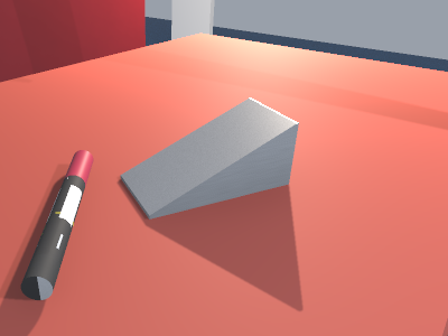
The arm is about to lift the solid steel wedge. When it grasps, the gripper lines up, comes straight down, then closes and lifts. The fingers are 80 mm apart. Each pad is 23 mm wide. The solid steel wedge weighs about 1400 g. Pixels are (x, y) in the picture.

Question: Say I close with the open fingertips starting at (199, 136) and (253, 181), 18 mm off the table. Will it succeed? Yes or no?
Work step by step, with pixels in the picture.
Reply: Way in: clear.
The fingers overlap it by 21 mm from their tips.
Width at the pads: 58 mm
Once gripped, the pads press on it head-on.
Weight: about 1400 g
Center of mass: (224, 157), 0 mm horizontally from the middle of where it's gripped
The pads can hold that.
Answer: Yes
